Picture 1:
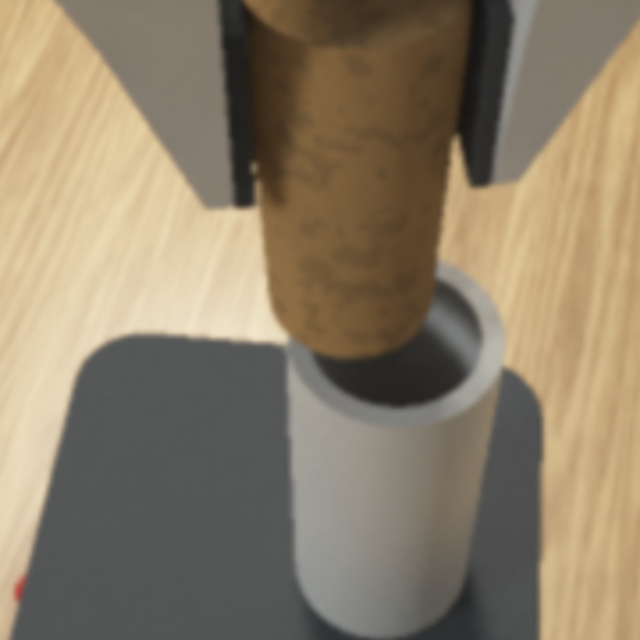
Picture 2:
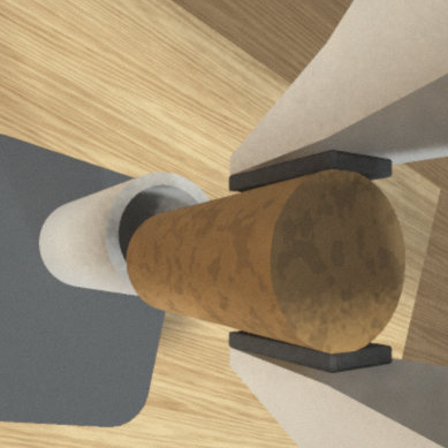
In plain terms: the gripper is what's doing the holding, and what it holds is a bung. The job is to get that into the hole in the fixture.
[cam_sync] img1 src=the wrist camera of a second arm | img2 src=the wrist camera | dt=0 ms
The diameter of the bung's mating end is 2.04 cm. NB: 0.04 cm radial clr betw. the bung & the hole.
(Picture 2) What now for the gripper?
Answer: Shift the bung 5.3 mm up in the image and 2.2 mm away from the camera. Then guide it straight in.
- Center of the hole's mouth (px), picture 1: [395, 335]
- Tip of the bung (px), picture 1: [350, 291]
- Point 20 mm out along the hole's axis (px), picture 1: [403, 225]
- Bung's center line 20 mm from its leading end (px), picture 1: [352, 171]
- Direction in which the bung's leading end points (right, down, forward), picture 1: [0.00, 0.57, 0.82]
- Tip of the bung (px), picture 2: [173, 261]
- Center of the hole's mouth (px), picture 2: [166, 235]
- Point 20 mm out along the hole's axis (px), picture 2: [216, 230]
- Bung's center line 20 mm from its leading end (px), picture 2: [227, 261]
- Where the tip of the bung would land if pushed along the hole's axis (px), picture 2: [158, 261]
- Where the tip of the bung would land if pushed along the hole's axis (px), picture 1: [349, 327]
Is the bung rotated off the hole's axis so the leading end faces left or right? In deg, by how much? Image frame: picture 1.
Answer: 0°
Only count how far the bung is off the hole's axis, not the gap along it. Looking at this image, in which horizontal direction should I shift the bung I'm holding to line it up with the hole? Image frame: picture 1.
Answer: To the right.
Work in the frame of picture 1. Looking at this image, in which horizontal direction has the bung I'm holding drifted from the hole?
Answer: To the left.
